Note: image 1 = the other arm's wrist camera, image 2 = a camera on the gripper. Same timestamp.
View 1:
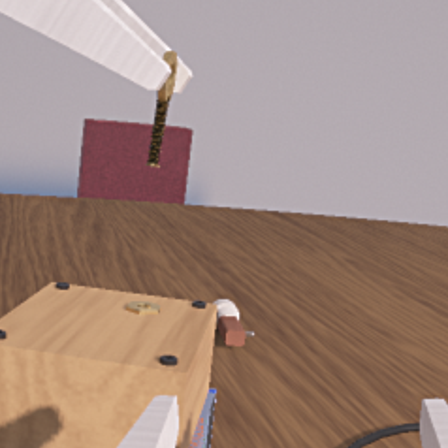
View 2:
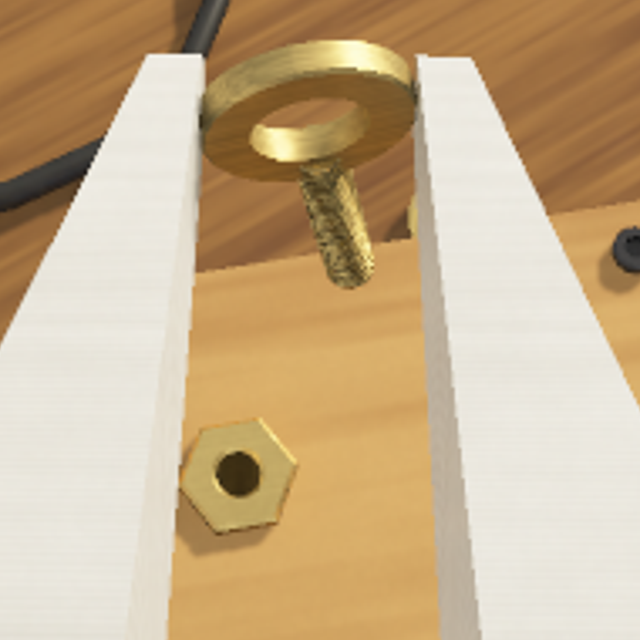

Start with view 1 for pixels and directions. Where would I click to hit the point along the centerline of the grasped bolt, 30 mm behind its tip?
(169, 63)
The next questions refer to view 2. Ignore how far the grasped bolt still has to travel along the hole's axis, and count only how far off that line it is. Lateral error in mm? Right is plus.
10 mm
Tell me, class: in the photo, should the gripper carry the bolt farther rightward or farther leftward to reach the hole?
It should carry it farther leftward.
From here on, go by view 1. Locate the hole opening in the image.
(143, 305)
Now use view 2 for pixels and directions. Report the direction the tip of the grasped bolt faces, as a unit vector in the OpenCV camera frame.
[0.13, 0.58, 0.80]
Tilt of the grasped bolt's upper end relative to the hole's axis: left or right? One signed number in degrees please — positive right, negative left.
-8
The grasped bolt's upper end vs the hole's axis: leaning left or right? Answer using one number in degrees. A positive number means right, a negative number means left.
-8
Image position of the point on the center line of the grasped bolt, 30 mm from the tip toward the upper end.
(299, 86)
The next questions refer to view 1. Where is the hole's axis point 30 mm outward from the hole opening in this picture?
(152, 209)
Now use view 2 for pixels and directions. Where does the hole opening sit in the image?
(238, 472)
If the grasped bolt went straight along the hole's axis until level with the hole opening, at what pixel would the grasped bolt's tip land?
(340, 449)
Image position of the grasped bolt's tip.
(350, 266)
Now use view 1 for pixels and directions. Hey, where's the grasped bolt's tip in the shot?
(152, 166)
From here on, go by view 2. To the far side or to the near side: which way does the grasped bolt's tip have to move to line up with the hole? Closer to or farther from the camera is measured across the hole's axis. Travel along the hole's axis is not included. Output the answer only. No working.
Near side
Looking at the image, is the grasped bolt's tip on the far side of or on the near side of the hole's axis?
Far side
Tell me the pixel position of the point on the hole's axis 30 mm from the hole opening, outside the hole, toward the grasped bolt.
(229, 357)
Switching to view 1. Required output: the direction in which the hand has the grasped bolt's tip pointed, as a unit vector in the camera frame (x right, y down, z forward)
[-0.16, 0.98, 0.12]
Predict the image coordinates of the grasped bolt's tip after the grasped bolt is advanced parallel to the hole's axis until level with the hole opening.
(138, 314)
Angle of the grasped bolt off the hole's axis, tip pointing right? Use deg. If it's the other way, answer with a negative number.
-3
